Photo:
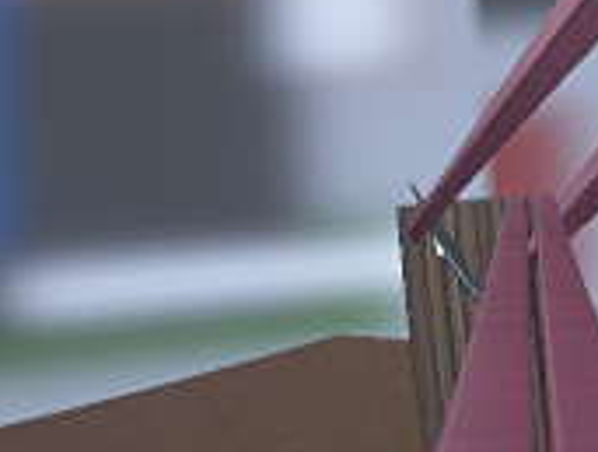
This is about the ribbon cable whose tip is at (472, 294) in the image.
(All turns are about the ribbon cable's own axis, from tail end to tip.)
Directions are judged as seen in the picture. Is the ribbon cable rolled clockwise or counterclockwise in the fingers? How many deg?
9.9° clockwise
